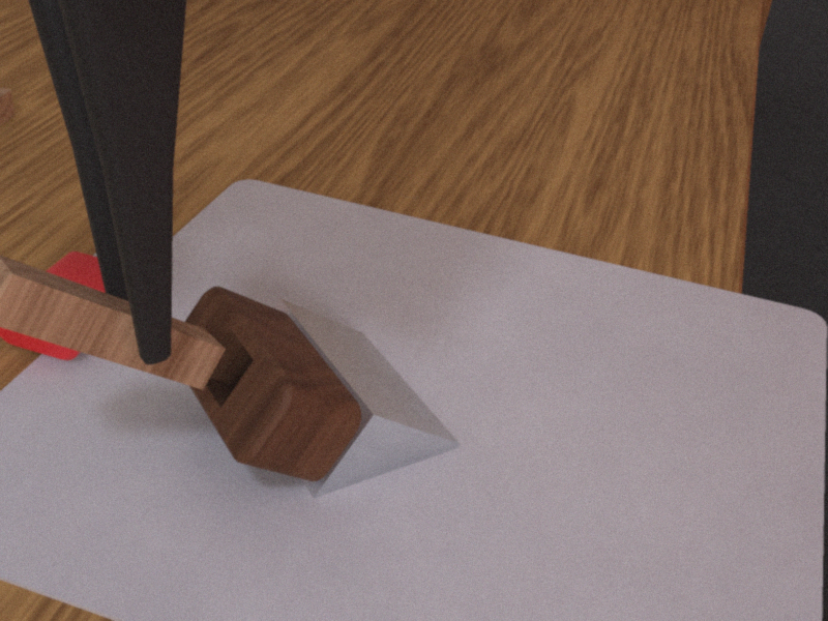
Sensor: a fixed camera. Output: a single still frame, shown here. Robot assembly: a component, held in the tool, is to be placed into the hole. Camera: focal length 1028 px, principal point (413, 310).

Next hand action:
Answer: Turn the component 8° clockwise, as seen from its back end. Then guide it straight in.

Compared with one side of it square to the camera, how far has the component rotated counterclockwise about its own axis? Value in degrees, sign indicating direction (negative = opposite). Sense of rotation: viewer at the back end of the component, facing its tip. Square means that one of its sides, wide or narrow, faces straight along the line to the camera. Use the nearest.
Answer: -16
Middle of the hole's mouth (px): (225, 367)
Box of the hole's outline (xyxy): [199, 327, 253, 408]
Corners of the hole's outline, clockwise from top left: (230, 327), (253, 360), (220, 408), (199, 374)
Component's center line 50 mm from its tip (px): (67, 313)
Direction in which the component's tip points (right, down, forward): [0.65, 0.30, 0.70]
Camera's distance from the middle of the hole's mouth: 34.0 cm
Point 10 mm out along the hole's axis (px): (201, 359)
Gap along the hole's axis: 8.3 mm
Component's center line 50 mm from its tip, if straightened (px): (67, 313)
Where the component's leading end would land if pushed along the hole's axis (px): (226, 366)
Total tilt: 0°
